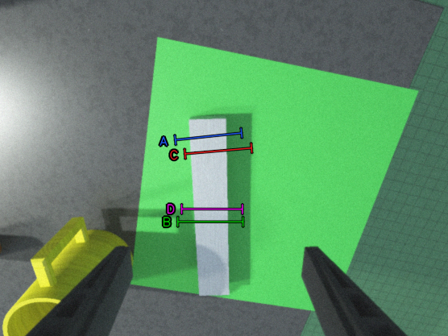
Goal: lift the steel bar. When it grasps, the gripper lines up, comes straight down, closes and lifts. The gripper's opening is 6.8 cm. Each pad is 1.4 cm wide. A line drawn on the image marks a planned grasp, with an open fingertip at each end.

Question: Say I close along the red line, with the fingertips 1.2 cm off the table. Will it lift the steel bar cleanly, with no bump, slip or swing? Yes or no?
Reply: No
